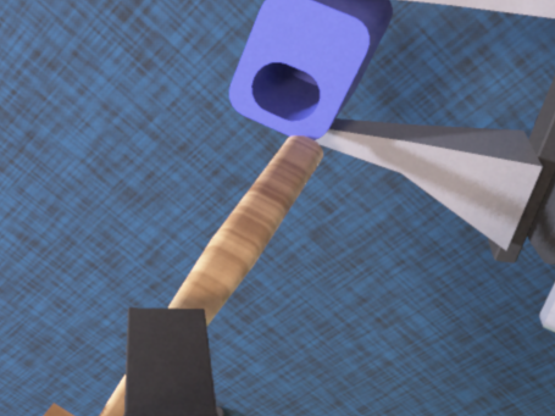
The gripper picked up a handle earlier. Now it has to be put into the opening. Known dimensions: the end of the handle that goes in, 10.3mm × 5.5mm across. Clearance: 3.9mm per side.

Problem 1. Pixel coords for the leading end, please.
(308, 143)

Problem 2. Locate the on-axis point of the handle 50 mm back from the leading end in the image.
(247, 230)

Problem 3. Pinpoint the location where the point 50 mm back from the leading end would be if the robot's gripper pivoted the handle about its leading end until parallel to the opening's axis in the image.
(254, 218)

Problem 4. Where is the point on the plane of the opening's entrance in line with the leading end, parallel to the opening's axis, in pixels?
(309, 142)

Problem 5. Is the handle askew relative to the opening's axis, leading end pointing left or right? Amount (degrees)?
right, 1 degree

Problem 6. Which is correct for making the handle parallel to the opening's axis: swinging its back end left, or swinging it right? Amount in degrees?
right, 1 degree

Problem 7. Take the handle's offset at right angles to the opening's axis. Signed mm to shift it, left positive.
8.2 mm

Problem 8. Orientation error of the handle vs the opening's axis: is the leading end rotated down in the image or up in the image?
up

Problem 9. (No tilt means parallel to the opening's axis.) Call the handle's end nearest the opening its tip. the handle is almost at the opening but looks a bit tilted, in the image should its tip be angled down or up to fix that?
its tip should be angled down.

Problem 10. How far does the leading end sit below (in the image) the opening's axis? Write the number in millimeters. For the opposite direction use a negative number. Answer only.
+12.3

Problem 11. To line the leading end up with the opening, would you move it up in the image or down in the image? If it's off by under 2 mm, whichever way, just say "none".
up

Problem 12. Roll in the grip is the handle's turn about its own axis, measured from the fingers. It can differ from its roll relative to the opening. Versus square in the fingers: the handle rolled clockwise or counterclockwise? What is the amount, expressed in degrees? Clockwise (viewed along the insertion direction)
clockwise, 19 degrees
